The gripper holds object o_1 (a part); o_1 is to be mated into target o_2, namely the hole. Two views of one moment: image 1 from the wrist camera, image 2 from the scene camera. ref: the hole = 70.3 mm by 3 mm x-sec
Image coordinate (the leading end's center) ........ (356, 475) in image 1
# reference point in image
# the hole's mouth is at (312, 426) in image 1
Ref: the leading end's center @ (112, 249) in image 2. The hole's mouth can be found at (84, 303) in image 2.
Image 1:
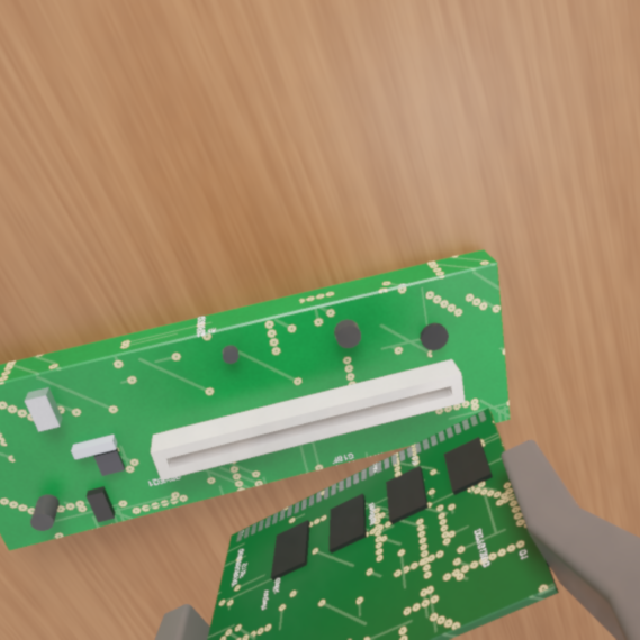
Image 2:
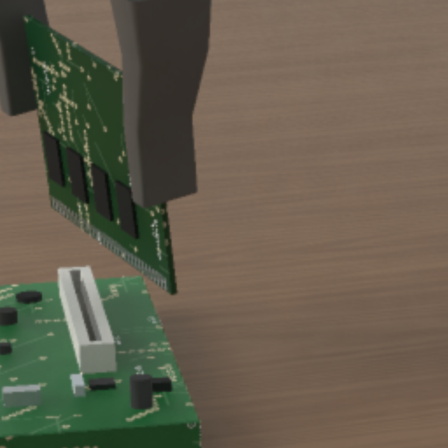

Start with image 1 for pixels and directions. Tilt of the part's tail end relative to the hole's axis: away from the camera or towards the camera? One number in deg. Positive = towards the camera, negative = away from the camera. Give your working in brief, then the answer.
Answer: Leading end at (356, 475)
30 mm back along its center line: (358, 571)
If it were straight, that would be at (386, 575)
The difference has a component of 9.7 px towards the camera
At about 3.75 px/mm, that's 9.7 / 3.75 = 2.6 mm
Its tail end leans asin(2.6 / 30) = 5° that way, so its leading end points away from the camera
Final answer: 5
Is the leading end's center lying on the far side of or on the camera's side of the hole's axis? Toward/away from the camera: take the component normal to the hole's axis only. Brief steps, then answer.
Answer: Image 1: leading end at (356, 475), hole at (312, 426)
Image 2: leading end at (112, 249), hole at (84, 303)
Let g be the gap along the axis, d the offset away from image 1's camera, and s the offset to the right in image 1
s ≈ 6.9 mm
In image 1 it looks 13.4 mm out along the axis: 0.58 g + 0.81 d - 0.03 s = 13.4
In image 2 it looks 13.2 mm out along the axis: 0.97 g + 0.02 d + 0.25 s = 13.2
Solving: g = 11.7 mm, d = 8.5 mm
Final answer: Far side
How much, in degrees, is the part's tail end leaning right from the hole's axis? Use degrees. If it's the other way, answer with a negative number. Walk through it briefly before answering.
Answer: Leading end at (356, 475)
30 mm back along its center line: (358, 571)
If it were straight, that would be at (386, 575)
The difference has a component of 26.3 px left
At about 5.24 px/mm, that's 26.3 / 5.24 = 5.0 mm
Its tail end leans asin(5.0 / 30) = 10° that way, so its leading end points right
Final answer: -10
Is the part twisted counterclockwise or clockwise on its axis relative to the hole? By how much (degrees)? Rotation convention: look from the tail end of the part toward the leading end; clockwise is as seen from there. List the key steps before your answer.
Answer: Across its leading end, its midline runs from (237, 534) to (484, 412)
Matched to the hole, that would run from (217, 496) to (499, 454)
So it's rolled about 20° counterclockwise
Final answer: Counterclockwise, 20°
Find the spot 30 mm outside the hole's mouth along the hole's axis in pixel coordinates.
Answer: (332, 512)
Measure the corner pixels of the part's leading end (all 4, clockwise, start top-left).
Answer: (235, 532), (483, 409), (486, 415), (239, 536)
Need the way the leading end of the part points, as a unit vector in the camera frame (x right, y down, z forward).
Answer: [0.00, -0.37, 0.93]
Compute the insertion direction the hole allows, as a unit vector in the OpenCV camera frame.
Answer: [-0.18, -0.41, 0.89]
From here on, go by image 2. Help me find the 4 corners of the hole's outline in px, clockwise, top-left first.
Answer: (69, 270), (80, 269), (102, 340), (89, 341)
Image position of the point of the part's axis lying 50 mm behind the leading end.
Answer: (86, 59)
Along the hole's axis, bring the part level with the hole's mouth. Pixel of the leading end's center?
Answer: (114, 294)
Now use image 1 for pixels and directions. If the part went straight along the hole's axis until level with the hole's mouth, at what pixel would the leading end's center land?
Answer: (347, 445)
